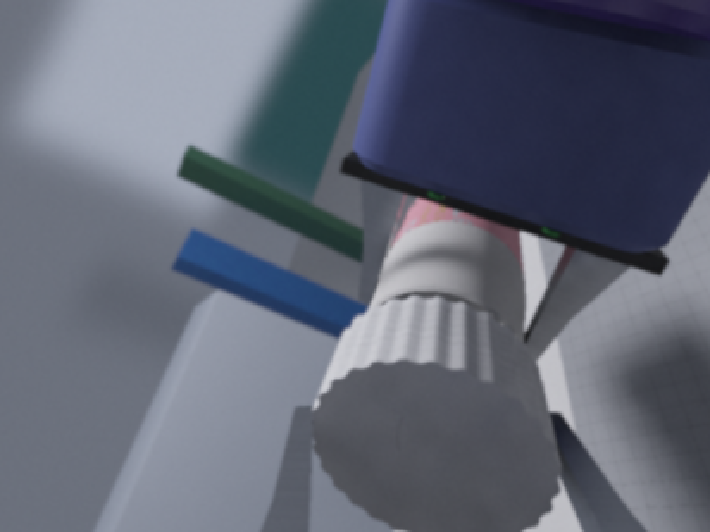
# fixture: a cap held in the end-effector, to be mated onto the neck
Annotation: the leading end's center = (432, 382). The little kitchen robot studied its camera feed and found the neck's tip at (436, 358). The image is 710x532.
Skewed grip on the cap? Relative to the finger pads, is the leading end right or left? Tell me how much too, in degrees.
17° right

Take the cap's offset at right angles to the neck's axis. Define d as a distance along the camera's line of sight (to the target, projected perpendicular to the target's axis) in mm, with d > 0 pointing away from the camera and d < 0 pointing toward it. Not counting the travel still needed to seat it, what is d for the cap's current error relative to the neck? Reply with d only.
-2.5

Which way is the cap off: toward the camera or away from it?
Toward the camera, 2.5 mm.

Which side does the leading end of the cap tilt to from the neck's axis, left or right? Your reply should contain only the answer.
Left

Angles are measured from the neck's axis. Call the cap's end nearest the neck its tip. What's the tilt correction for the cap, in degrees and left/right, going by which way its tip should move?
4° right
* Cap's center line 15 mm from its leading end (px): (428, 423)
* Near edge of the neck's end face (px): (449, 293)
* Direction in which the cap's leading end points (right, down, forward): [0.29, -0.35, 0.89]
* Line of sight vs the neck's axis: 40°
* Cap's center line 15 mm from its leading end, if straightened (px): (425, 422)
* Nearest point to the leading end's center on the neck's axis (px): (431, 389)
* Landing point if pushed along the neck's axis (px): (438, 352)
